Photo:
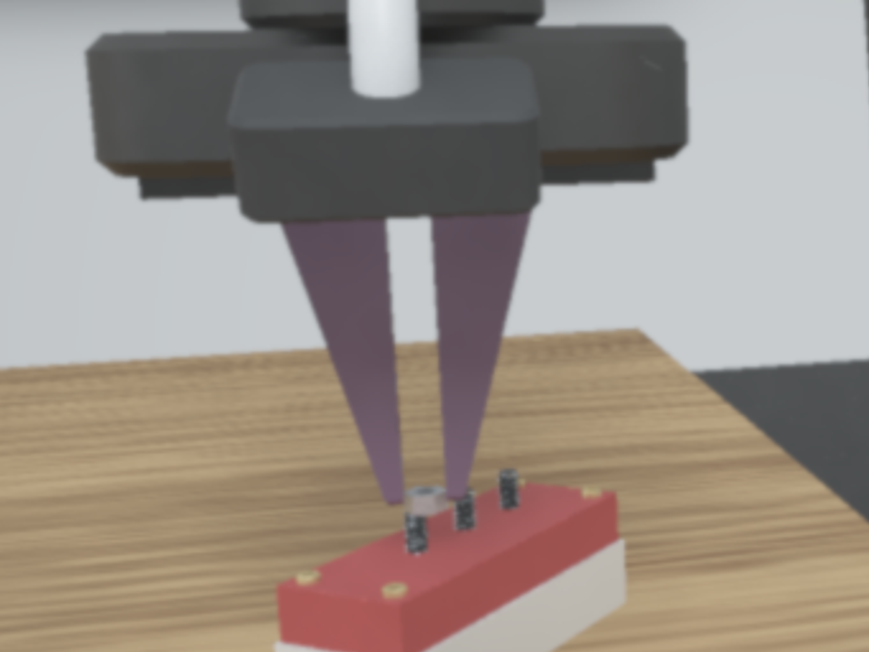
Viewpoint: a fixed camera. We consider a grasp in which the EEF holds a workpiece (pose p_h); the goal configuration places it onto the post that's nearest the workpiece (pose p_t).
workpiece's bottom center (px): (426, 510)
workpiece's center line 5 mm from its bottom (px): (425, 491)
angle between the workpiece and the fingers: 0 degrees
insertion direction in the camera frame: [0.02, 0.98, 0.18]
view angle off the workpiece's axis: 74 degrees
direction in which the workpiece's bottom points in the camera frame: [0.02, 0.98, 0.18]
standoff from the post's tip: 0.1 mm
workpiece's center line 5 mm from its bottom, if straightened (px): (425, 491)
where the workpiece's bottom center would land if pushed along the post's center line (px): (426, 510)
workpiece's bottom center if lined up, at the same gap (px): (414, 511)
